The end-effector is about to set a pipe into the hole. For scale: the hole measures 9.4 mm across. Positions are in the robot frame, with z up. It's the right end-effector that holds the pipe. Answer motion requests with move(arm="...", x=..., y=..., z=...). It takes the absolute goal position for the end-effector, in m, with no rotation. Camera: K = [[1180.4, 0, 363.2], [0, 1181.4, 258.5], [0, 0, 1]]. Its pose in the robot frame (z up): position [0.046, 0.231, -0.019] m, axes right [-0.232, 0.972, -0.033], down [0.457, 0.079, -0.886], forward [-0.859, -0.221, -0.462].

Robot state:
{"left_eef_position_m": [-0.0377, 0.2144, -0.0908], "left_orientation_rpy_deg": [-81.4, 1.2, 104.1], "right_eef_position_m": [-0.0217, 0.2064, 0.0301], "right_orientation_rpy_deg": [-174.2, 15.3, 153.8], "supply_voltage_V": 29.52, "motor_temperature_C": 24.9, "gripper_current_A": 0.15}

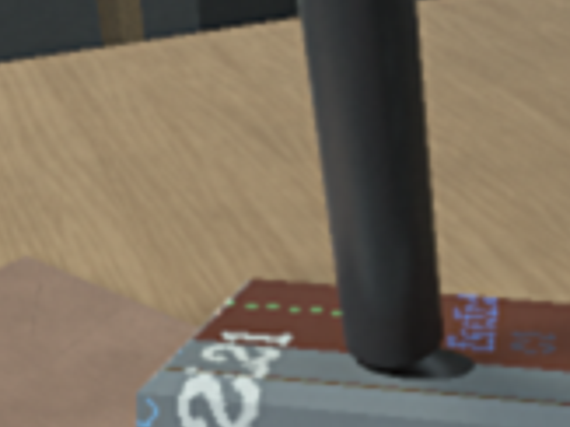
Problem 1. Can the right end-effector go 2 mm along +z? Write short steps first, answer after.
Now at [-0.0217, 0.2064, 0.0301]
Move by [0.0000, 0.0000, 0.0020]
x: -0.0217 + 0.0000 = -0.0217
y: 0.2064 + 0.0000 = 0.2064
z: 0.0301 + 0.0020 = 0.0321
So: move(arm="right", x=-0.0217, y=0.2064, z=0.0321)
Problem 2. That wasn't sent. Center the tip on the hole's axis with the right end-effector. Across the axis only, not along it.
move(arm="right", x=-0.0209, y=0.2083, z=0.0303)
